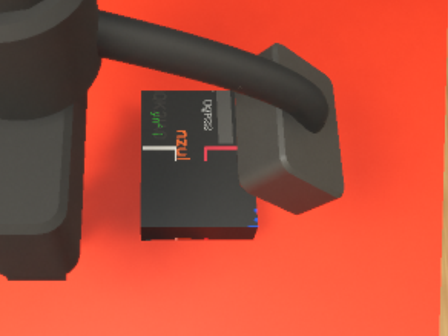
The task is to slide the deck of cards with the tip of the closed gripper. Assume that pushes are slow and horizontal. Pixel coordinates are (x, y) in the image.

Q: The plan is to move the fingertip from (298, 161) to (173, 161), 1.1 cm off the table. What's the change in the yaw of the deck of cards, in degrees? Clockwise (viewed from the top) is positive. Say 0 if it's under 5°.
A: 0

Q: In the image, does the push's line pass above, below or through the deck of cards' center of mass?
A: Through it

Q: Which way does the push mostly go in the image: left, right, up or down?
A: left
